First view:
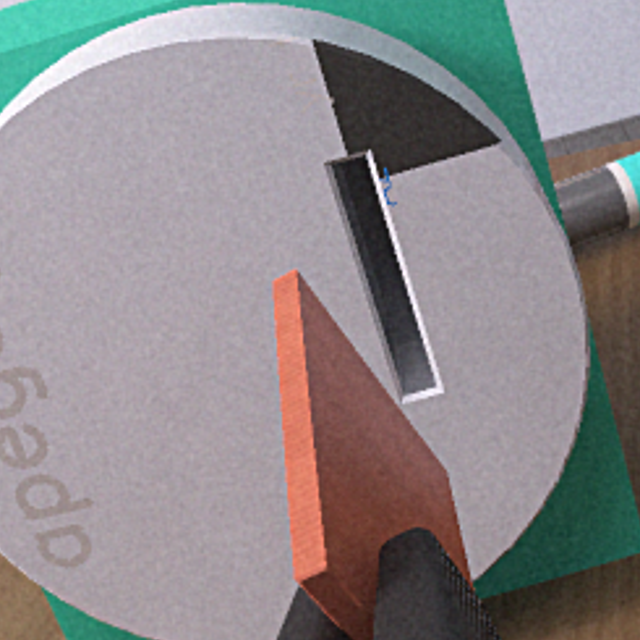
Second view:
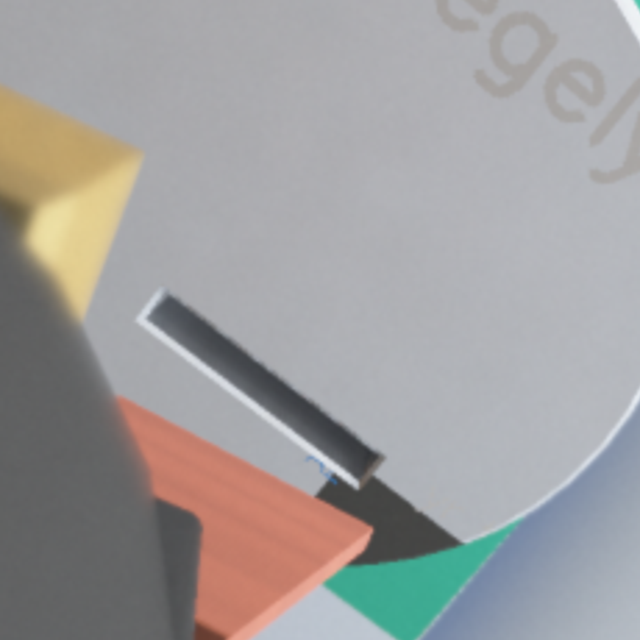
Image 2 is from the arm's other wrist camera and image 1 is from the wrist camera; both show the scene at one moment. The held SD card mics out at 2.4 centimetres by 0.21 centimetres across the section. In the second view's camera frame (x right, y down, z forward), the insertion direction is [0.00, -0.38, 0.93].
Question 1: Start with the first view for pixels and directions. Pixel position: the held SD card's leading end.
(364,380)
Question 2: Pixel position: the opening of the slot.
(385,281)
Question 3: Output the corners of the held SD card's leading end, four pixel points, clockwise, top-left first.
(272,279), (296,266), (446,469), (424,480)
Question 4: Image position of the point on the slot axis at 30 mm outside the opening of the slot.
(403,427)
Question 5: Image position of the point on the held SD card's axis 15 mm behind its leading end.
(384,505)
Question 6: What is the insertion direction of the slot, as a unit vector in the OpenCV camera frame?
[-0.04, -0.21, 0.98]
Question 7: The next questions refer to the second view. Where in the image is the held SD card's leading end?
(242,472)
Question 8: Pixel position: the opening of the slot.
(262,389)
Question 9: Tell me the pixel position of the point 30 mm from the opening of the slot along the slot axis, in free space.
(189,492)
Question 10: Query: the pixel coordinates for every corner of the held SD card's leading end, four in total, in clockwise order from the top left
(120,394), (374,527), (364,549), (112,416)
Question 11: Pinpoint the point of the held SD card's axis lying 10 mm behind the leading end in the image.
(195,497)
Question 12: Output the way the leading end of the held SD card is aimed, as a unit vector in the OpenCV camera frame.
[0.15, -0.26, 0.95]
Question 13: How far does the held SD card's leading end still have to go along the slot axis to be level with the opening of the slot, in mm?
25.3 mm
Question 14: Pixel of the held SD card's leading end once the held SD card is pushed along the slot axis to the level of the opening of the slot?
(297,388)
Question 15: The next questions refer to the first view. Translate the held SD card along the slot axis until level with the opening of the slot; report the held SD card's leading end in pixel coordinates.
(355,265)
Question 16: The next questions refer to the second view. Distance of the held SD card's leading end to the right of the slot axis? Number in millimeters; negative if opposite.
3.4
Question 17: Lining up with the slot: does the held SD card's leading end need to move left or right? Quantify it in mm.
Left, 3.4 mm
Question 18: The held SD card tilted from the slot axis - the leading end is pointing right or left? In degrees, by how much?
Right, 9°
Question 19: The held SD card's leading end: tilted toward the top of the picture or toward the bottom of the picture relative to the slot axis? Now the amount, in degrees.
Down, 7°
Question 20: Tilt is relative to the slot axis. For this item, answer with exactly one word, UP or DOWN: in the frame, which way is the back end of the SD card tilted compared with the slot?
UP
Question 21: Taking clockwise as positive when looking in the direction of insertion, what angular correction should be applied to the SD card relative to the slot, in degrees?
14°
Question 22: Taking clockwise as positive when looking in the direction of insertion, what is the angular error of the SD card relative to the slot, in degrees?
-14°
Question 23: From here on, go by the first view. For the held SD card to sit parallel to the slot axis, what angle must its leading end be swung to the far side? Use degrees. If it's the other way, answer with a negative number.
11
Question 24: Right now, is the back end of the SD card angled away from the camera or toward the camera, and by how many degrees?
Away from the camera, 11 degrees
